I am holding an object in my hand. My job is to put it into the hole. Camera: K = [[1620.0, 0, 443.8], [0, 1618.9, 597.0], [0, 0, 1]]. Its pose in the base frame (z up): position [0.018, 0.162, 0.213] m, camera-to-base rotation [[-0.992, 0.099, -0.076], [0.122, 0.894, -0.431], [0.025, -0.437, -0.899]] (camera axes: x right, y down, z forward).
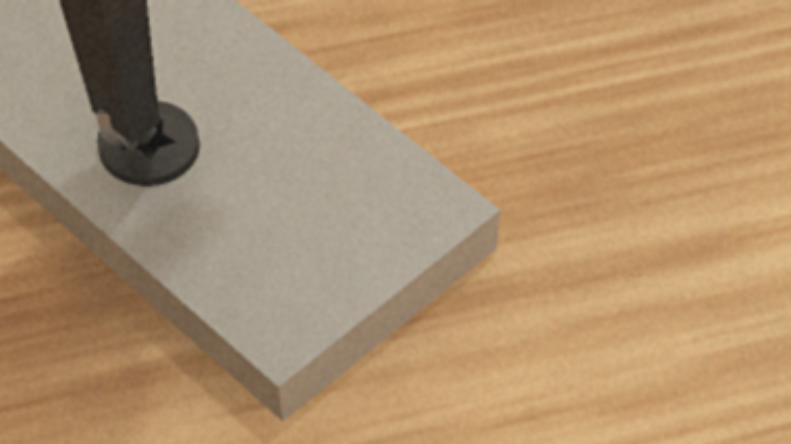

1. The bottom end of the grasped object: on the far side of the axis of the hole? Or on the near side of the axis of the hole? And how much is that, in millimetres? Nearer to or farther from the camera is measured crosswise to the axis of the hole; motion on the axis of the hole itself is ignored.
near side, 1.9 mm

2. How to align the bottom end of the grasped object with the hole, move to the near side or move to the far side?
far side

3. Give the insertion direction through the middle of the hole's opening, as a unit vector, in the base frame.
[0.00, 0.00, -1.00]

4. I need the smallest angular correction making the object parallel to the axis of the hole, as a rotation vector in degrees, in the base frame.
[0, 0, 0]

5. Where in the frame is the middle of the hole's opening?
x=147, y=138

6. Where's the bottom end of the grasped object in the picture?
x=130, y=139

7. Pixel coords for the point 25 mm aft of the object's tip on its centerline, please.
x=106, y=19

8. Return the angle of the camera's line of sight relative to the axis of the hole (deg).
42°

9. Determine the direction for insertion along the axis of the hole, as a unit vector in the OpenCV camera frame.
[-0.02, 0.44, 0.90]

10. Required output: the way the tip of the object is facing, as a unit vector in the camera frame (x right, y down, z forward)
[-0.03, 0.44, 0.90]

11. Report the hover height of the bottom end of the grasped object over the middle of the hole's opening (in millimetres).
2.5 mm

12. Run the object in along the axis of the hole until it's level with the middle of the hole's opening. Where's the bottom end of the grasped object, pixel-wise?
x=133, y=150
